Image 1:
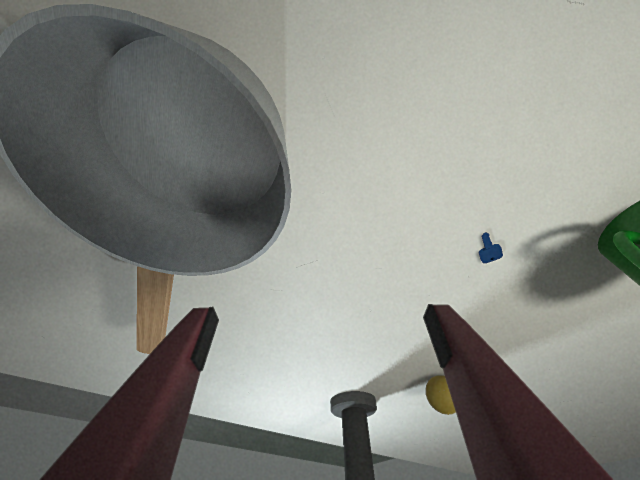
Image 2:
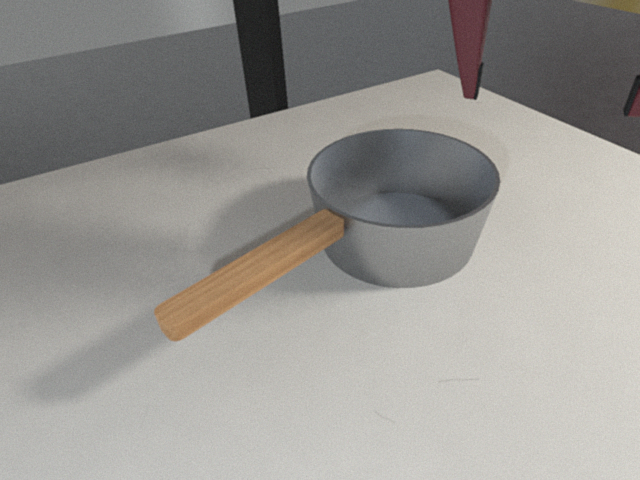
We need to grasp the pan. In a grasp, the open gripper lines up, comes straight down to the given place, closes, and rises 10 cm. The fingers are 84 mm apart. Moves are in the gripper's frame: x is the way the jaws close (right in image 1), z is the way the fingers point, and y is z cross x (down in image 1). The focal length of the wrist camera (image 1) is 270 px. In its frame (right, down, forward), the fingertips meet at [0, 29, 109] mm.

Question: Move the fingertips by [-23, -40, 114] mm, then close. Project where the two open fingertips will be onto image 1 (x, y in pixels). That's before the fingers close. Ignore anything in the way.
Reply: [215, 124] and [348, 122]

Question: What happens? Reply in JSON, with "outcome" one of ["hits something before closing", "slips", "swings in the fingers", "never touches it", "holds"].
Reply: {"outcome": "swings in the fingers"}

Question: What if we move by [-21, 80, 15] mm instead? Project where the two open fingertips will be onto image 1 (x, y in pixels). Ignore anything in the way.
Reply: [223, 368] and [355, 367]

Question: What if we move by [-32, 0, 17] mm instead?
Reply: [157, 282] and [342, 279]
